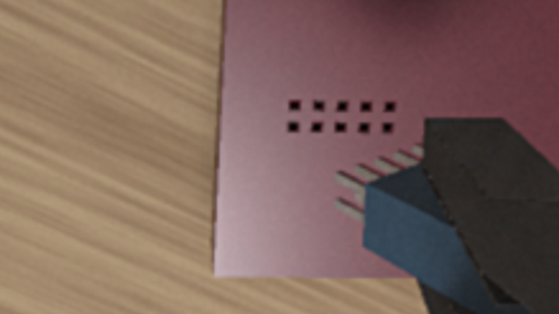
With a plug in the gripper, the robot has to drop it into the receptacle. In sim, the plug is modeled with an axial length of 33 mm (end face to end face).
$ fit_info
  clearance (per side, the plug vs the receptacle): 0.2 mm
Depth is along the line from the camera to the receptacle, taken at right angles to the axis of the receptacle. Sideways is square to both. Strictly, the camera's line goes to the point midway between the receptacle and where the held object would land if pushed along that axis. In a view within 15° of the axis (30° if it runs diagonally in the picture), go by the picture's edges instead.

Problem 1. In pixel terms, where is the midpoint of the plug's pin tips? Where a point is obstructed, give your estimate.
(377, 173)
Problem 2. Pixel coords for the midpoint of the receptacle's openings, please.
(341, 116)
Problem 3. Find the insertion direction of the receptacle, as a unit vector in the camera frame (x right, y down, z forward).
[-0.04, -0.32, 0.95]
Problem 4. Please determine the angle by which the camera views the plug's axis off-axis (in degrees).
52
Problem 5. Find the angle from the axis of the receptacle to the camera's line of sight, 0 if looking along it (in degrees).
31
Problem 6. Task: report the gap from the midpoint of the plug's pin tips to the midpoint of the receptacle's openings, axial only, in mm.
19
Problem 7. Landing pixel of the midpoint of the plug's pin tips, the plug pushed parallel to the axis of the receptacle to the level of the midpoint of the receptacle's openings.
(349, 102)
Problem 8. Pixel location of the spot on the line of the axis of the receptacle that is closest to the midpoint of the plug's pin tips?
(368, 189)
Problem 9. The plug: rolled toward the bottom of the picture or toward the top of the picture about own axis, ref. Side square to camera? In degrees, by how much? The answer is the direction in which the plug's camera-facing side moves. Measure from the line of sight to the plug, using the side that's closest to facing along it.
32 deg down
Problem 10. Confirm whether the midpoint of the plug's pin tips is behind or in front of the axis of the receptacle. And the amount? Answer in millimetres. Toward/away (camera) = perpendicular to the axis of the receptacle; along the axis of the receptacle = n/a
2 mm in front
